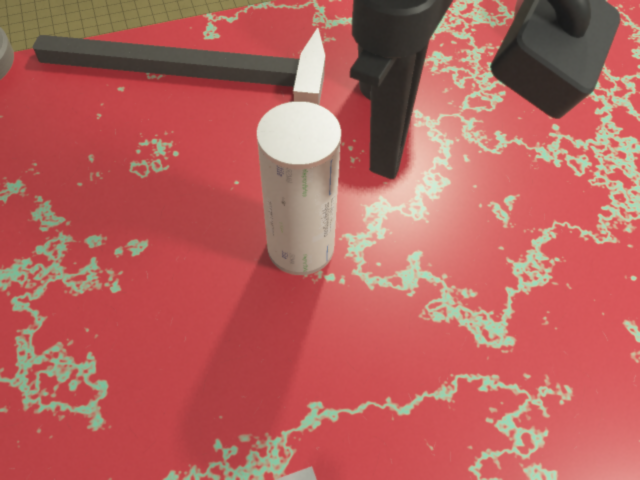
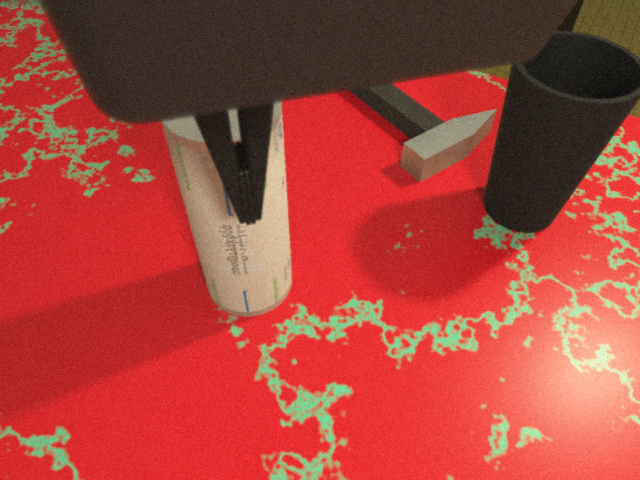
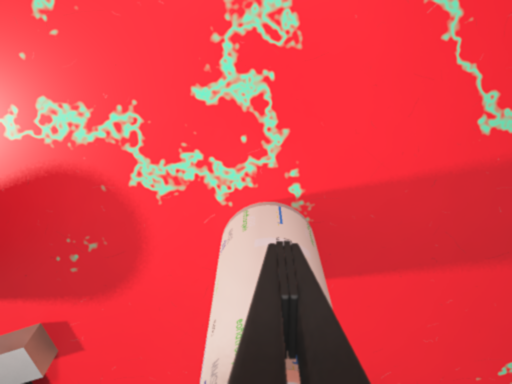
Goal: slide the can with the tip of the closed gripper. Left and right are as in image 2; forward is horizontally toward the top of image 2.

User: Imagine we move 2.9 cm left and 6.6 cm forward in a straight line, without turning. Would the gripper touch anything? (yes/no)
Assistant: yes
